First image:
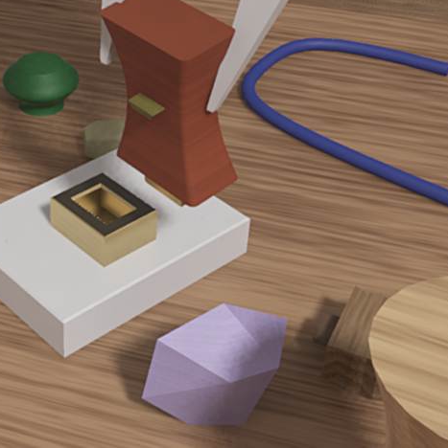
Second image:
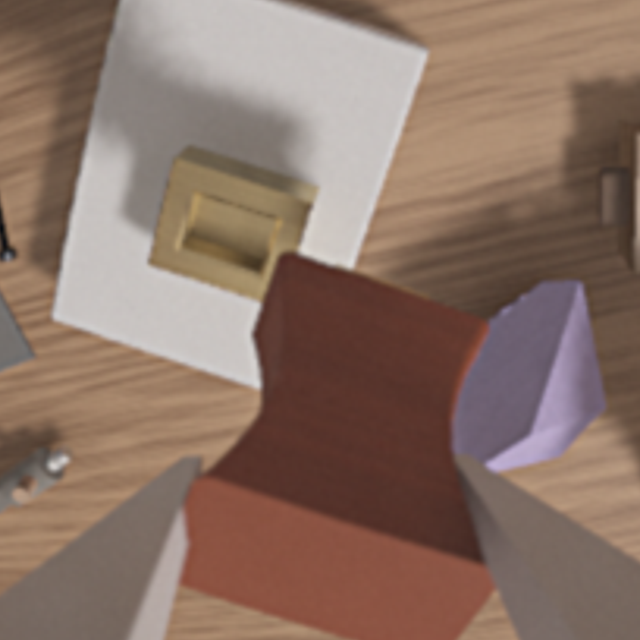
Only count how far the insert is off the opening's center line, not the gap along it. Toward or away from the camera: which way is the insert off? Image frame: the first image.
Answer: Toward the camera
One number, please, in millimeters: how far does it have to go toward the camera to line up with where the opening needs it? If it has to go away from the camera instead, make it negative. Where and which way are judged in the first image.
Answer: -20.5 mm
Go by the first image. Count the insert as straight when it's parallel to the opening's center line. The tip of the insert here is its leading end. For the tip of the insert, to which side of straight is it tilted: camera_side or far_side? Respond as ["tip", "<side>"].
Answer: ["tip", "far_side"]
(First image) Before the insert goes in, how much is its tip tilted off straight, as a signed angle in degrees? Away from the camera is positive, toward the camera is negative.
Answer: +6°
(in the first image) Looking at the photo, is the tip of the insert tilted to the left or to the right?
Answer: To the right.
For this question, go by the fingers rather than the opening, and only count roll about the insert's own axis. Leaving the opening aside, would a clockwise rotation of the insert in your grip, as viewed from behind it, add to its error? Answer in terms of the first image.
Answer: Yes
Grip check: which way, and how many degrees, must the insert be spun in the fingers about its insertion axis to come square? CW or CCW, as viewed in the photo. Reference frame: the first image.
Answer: CCW 17°
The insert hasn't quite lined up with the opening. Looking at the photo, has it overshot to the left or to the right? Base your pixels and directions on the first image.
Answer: It has overshot to the right.
